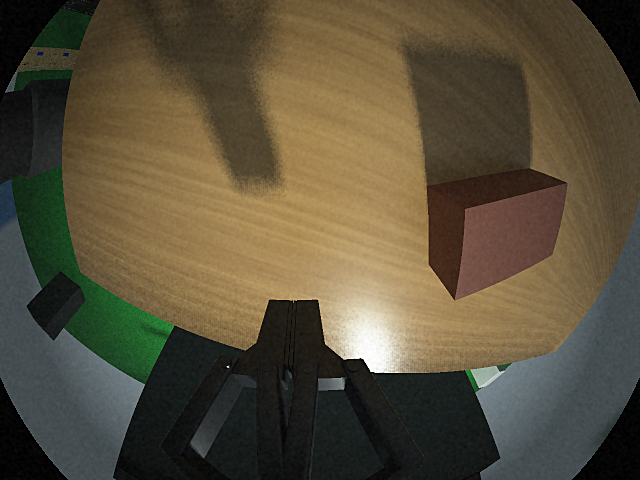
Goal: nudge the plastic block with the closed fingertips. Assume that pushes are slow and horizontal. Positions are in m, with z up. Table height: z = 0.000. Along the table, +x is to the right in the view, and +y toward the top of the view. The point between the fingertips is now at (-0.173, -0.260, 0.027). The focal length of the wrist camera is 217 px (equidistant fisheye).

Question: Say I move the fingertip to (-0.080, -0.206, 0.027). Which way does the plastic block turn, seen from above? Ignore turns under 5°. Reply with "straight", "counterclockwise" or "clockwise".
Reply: clockwise

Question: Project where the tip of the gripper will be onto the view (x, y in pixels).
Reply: (503, 199)

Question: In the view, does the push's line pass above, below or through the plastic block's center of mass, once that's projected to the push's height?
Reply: Above it
